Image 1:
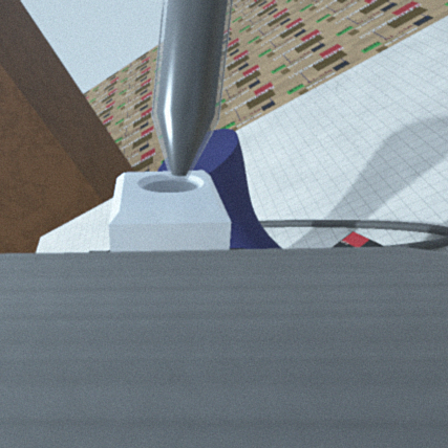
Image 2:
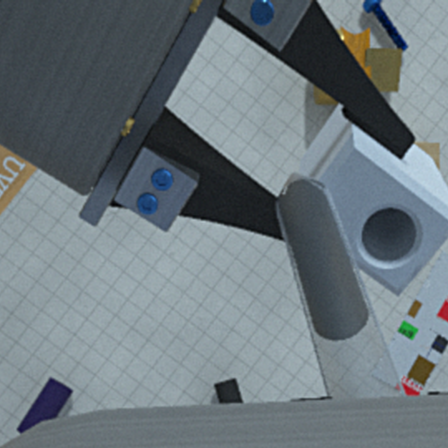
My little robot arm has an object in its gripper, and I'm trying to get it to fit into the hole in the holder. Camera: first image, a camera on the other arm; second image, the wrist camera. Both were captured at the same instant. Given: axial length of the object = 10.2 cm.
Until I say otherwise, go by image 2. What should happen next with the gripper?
Tilt the object's tail end 12 degrees left and 17 degrees toward the top of the picture, pivoting on its tip. Move the object 2.60 cm right and 1.82 cm toward the bottom of the picture. Then guide it straight in.
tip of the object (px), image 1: (178, 179)
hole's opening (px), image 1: (170, 182)
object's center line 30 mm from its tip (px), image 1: (194, 30)
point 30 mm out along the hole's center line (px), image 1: (170, 67)
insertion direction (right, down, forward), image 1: [0.04, 0.89, 0.45]
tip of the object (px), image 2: (295, 178)
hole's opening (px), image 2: (389, 236)
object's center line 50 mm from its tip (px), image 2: (334, 300)
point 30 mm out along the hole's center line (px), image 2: (397, 274)
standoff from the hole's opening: 1.01 cm
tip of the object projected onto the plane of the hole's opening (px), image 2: (296, 169)
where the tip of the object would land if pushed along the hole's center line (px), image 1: (177, 224)

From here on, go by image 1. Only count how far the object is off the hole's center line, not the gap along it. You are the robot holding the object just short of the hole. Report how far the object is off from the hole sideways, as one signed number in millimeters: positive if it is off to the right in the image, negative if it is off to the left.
+2.0 mm
